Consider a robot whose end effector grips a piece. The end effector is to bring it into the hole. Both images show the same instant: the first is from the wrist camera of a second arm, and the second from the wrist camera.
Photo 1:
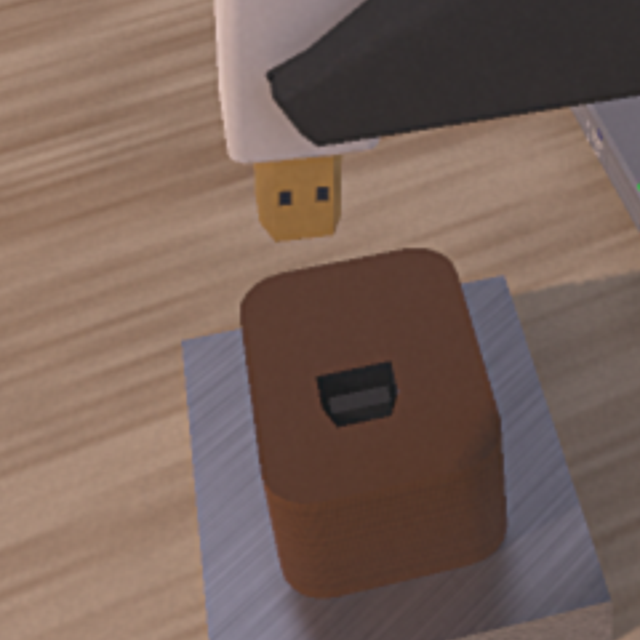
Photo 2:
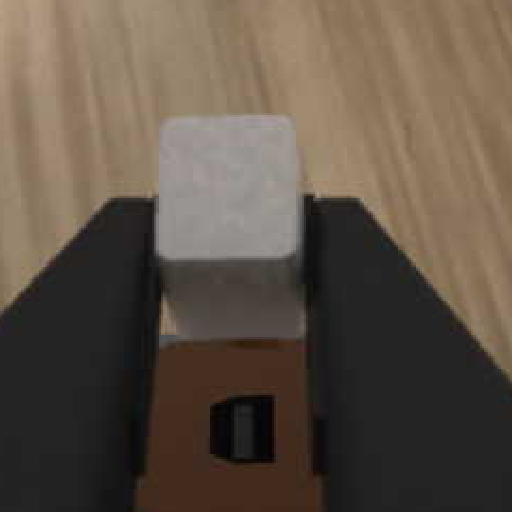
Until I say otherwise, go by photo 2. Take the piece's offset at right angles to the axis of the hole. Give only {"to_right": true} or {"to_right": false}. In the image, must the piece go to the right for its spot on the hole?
{"to_right": false}

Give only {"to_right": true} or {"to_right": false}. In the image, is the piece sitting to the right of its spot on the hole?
{"to_right": true}

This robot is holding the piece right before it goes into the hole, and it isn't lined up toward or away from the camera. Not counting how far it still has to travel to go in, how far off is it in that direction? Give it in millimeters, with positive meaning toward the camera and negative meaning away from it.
-2.9 mm

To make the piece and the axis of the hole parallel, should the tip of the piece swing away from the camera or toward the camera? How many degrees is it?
6° toward

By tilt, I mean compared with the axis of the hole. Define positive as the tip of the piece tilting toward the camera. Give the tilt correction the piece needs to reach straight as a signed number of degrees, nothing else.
6

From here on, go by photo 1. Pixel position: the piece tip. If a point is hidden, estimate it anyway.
[300, 215]

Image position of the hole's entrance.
[359, 394]

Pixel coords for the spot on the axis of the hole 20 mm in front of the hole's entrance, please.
[340, 261]

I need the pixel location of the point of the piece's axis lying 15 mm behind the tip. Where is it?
[298, 94]

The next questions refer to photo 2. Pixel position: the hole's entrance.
[242, 429]

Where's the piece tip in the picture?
[246, 312]

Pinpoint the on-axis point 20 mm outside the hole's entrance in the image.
[232, 361]

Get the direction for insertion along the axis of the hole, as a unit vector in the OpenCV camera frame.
[0.02, 0.56, 0.83]

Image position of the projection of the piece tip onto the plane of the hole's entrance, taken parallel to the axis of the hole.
[256, 403]

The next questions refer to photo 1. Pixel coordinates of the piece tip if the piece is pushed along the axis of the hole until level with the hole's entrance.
[327, 388]

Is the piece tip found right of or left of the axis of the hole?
left

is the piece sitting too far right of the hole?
no

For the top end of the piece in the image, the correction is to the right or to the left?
left
